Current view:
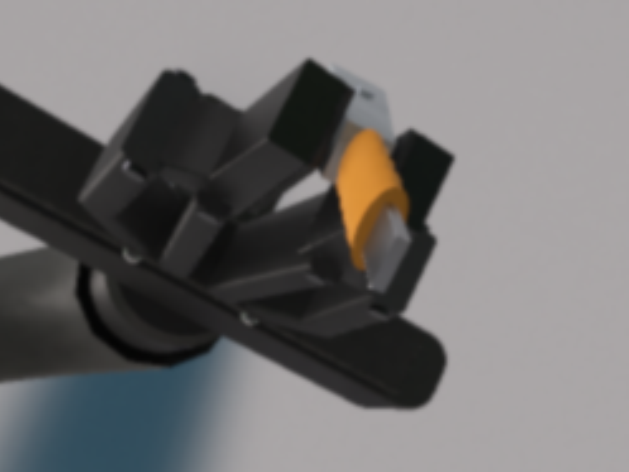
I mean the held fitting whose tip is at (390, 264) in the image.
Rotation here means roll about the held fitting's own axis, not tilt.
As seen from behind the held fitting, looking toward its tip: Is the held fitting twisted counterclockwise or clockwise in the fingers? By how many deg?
Clockwise, 7 deg
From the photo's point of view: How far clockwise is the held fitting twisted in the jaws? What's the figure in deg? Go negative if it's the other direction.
-7
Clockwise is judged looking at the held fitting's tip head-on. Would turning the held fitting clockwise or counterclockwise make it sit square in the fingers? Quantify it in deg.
Clockwise, 7 deg
